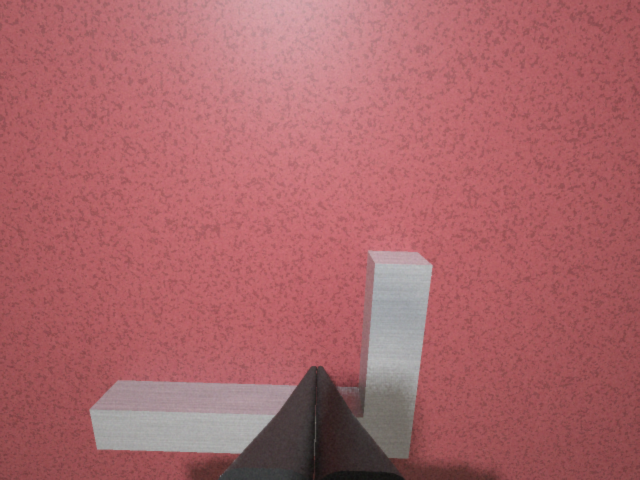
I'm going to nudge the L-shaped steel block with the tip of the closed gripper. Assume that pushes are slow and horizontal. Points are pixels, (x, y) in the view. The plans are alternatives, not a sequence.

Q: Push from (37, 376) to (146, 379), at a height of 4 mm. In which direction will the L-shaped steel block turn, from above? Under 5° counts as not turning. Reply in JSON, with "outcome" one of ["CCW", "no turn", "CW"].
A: {"outcome": "no turn"}

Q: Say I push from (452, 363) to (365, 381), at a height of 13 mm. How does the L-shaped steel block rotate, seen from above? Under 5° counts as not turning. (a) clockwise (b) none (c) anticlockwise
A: b

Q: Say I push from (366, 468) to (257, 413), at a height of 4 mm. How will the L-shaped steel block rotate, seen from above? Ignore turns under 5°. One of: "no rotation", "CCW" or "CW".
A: CW
